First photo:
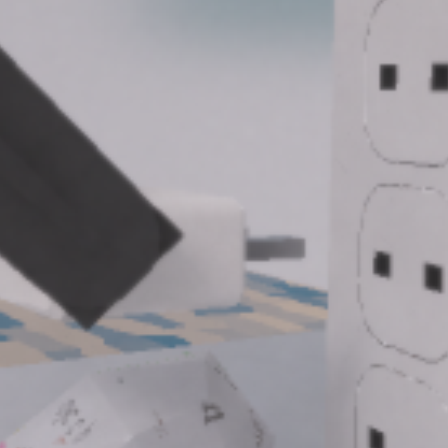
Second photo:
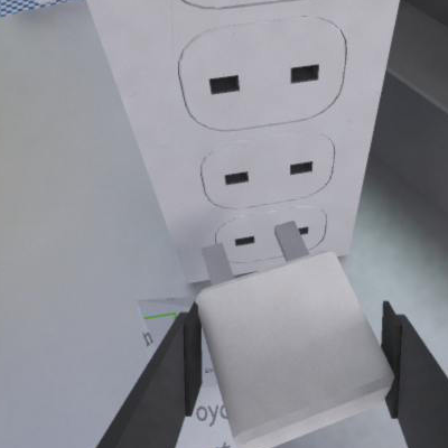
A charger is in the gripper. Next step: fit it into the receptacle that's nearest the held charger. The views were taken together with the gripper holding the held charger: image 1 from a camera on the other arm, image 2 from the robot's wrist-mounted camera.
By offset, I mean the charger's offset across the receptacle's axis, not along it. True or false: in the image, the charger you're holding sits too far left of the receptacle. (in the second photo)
True
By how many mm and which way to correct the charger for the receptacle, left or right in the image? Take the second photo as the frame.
10.4 mm right
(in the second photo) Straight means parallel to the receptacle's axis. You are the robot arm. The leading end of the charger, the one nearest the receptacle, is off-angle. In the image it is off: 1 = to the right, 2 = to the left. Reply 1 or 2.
2
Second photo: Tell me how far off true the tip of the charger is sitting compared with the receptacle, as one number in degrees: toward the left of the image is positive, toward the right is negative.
9°
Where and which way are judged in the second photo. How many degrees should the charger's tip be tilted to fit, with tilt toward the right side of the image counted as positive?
9°
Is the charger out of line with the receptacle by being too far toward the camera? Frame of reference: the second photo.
Yes
